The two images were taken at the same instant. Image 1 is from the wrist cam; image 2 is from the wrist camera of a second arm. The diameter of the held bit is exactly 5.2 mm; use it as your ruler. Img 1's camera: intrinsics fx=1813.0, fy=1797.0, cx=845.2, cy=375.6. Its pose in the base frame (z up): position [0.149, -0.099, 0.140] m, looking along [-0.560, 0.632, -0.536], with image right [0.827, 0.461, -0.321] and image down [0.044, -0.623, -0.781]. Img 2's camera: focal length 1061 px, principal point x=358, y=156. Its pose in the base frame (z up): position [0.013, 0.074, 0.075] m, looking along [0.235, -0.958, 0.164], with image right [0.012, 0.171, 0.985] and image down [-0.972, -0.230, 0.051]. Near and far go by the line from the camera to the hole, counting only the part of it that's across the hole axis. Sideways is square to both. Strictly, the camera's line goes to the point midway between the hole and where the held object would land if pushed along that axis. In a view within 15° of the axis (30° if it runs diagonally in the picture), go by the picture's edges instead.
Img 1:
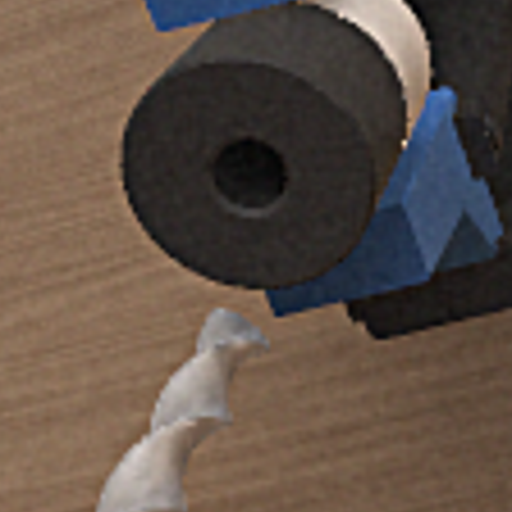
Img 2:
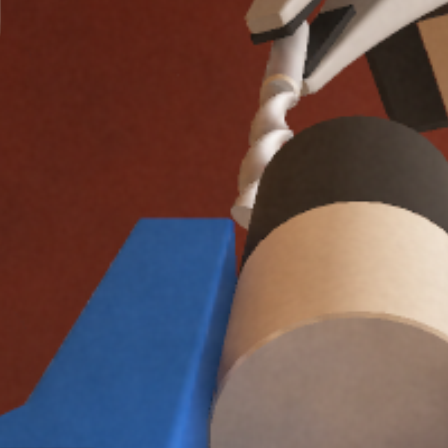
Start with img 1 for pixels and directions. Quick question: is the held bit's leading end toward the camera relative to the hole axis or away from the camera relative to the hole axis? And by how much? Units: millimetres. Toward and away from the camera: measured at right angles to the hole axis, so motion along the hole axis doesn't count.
away, 9.5 mm
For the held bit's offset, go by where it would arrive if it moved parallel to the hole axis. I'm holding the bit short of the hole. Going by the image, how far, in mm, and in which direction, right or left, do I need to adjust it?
5.4 mm, left
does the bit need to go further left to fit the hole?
yes
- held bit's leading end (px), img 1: x=240, y=331
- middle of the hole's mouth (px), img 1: x=248, y=177
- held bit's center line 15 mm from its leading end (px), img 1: x=192, y=415
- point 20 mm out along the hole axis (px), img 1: x=184, y=271
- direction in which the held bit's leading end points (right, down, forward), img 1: [-0.08, -0.42, 0.90]
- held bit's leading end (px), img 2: x=253, y=221
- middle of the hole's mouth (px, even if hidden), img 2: x=358, y=211
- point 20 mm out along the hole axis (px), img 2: x=358, y=132
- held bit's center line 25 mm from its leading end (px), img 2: x=272, y=129
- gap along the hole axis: 5.0 mm
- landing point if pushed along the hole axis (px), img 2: x=248, y=244
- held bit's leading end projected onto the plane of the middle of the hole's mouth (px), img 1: x=253, y=306
